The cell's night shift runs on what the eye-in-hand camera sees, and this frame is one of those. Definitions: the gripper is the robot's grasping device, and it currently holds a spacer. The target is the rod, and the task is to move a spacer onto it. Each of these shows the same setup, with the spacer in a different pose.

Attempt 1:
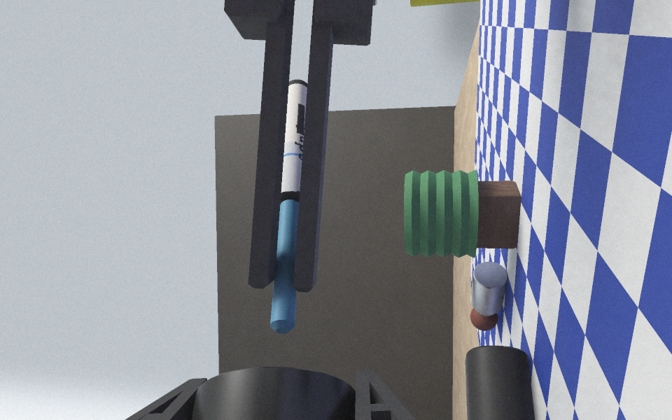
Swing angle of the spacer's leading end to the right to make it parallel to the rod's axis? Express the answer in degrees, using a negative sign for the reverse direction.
0
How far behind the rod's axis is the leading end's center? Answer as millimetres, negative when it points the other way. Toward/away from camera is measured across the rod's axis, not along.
0
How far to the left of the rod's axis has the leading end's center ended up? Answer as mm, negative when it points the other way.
0
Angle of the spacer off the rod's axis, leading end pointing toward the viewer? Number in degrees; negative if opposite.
0
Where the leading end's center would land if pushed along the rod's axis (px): (282, 330)
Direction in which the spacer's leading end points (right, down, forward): [-0.02, -0.76, 0.65]
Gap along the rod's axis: 18 mm

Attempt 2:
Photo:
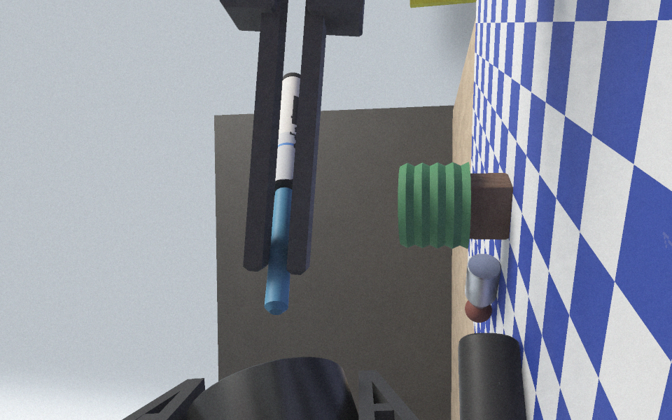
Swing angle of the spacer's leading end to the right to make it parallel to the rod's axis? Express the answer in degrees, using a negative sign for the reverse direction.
16
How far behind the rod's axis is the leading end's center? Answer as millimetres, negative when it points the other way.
0
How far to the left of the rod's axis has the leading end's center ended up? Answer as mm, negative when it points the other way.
0
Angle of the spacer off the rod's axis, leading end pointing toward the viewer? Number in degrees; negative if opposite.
-4
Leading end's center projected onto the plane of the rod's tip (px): (275, 312)
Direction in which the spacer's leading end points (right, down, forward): [-0.30, -0.70, 0.65]
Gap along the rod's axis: 23 mm

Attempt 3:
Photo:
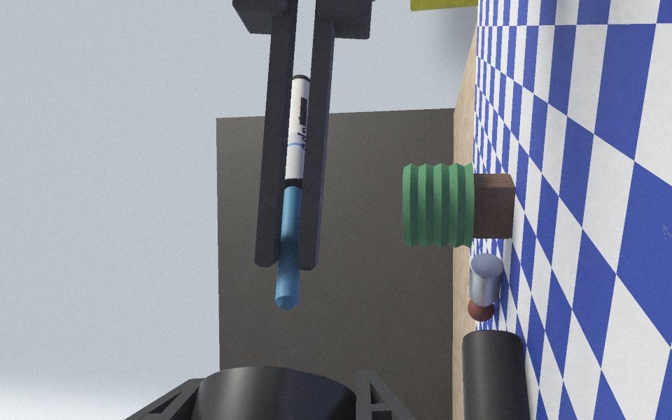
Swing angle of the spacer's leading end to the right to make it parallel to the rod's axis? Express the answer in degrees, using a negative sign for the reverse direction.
-4
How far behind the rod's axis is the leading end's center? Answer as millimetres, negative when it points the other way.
-2
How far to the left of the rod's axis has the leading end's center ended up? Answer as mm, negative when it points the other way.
0
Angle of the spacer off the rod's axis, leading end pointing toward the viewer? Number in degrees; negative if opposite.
1
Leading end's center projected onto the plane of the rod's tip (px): (285, 302)
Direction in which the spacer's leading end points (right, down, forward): [0.06, -0.76, 0.65]
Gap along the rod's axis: 26 mm

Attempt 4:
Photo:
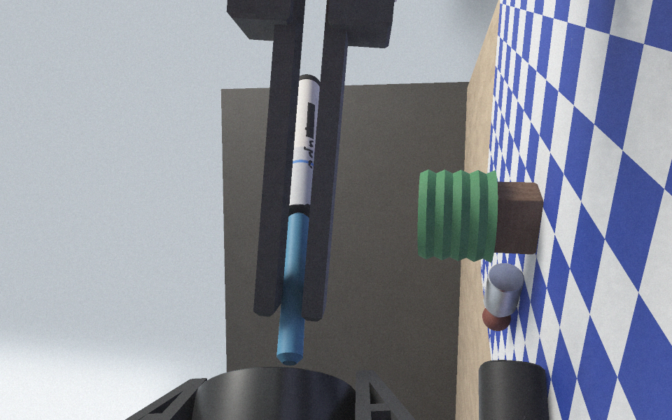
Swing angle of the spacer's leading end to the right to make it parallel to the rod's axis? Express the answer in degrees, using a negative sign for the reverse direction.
1
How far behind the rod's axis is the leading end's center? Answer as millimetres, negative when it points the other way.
2
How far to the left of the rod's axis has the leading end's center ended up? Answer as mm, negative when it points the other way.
2
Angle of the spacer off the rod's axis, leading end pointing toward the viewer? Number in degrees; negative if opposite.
-4
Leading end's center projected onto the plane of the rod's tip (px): (280, 365)
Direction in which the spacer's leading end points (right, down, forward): [-0.02, -0.76, 0.65]
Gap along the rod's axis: 8 mm

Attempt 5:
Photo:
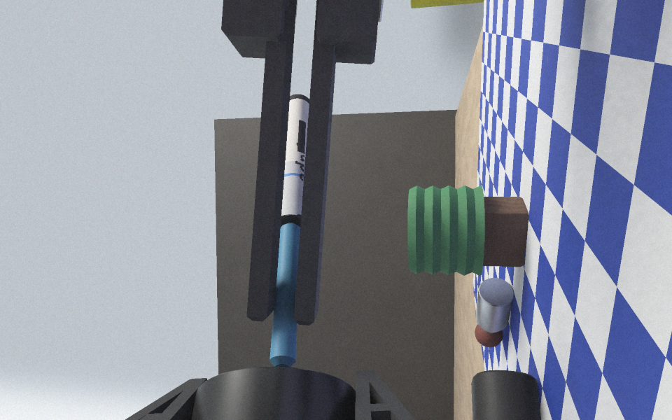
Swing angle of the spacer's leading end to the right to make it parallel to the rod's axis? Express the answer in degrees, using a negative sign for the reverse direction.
0
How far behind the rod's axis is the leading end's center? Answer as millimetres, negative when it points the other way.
0
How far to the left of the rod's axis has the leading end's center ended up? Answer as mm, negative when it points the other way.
1
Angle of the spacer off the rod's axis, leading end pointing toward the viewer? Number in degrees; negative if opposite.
0
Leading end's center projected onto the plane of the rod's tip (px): (279, 366)
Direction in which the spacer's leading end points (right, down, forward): [-0.02, -0.75, 0.66]
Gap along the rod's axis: 8 mm

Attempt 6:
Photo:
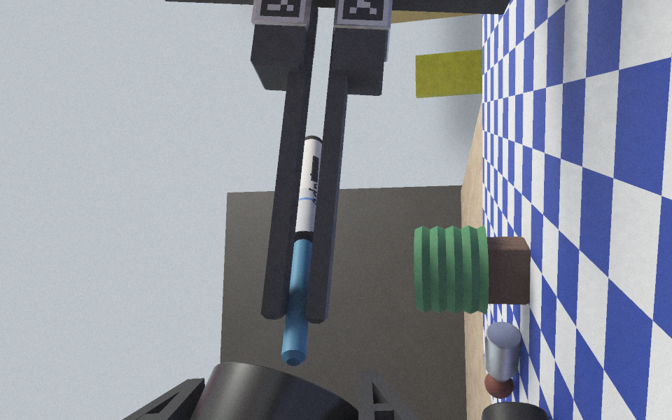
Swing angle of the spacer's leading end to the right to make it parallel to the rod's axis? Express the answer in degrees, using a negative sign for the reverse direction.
-15
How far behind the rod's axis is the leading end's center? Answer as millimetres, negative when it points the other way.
-2
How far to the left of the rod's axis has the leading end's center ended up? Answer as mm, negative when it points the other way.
1
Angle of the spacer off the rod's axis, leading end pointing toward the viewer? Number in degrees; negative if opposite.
15
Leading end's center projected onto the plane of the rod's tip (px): (291, 357)
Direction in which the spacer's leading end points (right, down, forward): [0.29, -0.76, 0.59]
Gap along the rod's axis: 11 mm

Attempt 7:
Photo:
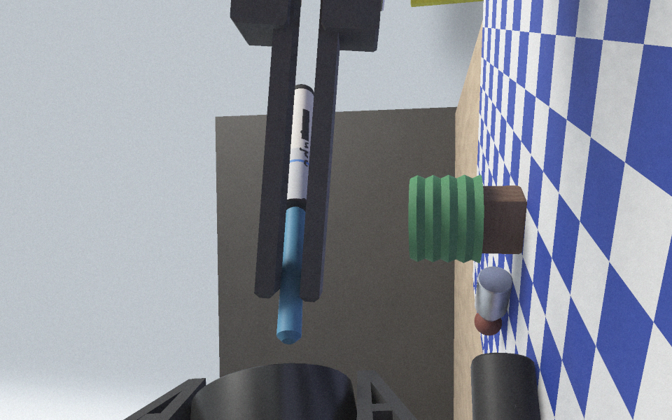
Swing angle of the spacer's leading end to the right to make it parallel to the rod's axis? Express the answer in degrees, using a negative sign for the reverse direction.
8
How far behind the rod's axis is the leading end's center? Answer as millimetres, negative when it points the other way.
0
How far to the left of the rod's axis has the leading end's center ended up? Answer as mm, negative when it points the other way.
3
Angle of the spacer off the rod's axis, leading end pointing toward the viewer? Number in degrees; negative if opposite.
-2
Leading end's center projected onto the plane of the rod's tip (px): (278, 340)
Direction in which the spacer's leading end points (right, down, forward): [-0.15, -0.74, 0.66]
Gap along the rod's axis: 15 mm

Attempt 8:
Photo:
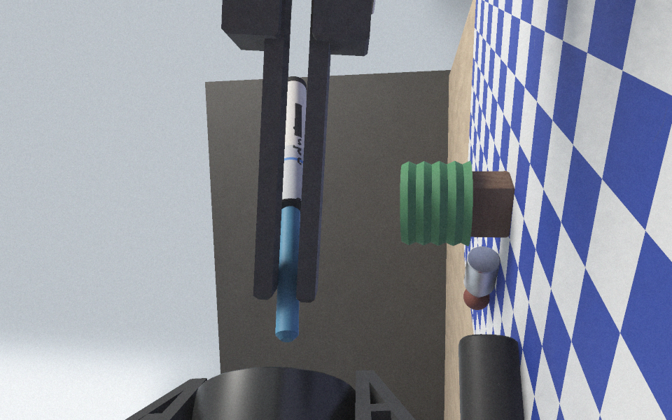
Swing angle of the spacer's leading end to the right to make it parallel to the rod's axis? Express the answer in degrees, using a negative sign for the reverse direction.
-2
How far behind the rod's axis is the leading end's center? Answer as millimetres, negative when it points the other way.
-10
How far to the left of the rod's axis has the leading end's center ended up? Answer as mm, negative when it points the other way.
2
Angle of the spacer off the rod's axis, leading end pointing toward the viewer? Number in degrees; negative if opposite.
-5
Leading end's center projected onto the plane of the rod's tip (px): (280, 326)
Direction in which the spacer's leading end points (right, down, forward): [-0.02, -0.76, 0.65]
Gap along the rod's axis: 18 mm
